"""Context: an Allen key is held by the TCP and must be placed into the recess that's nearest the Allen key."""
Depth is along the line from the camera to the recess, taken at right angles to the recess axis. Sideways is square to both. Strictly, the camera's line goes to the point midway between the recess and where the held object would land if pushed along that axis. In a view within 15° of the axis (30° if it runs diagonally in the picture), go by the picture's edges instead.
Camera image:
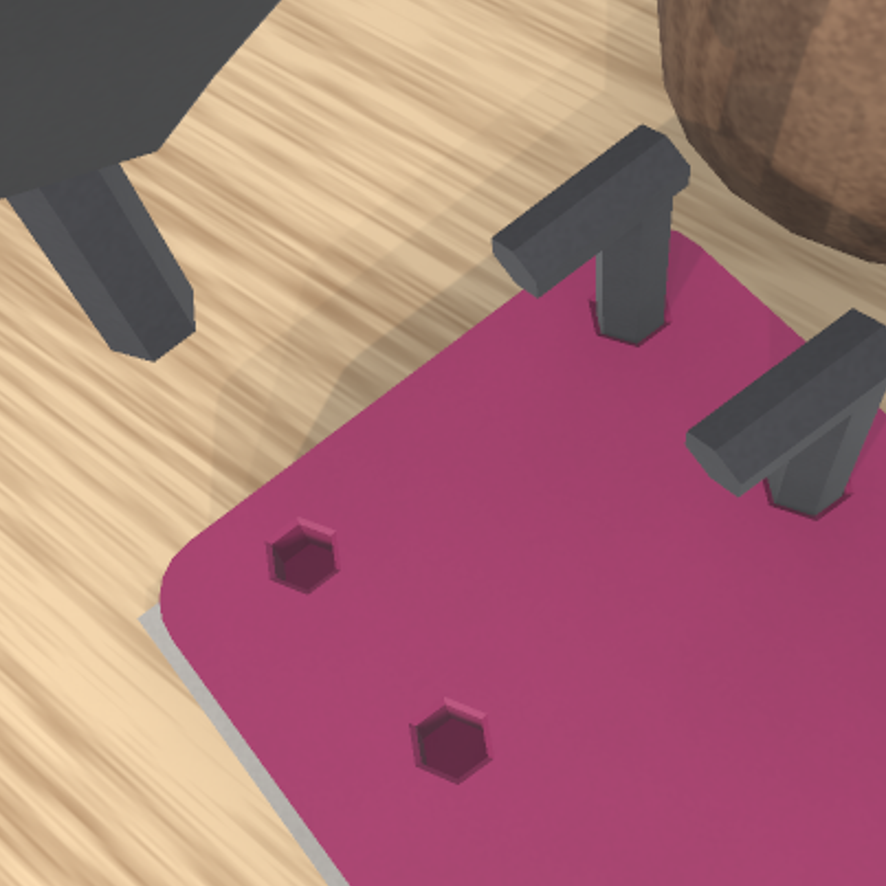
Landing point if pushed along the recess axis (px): x=314, y=583
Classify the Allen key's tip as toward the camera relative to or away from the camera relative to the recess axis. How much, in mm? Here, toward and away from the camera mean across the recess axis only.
Toward, 3.9 mm
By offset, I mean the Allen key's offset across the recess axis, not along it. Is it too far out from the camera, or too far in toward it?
Too far in toward the camera, 3.9 mm.
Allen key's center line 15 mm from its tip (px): x=85, y=215
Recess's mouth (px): x=302, y=555
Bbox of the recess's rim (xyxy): [271, 523, 334, 587]
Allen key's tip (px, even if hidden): x=154, y=323
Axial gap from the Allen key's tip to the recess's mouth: 81.8 mm
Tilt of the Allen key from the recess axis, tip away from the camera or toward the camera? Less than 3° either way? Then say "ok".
Toward
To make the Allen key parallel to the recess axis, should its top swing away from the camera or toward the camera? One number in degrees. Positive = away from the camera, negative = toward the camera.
-11
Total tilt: 11°
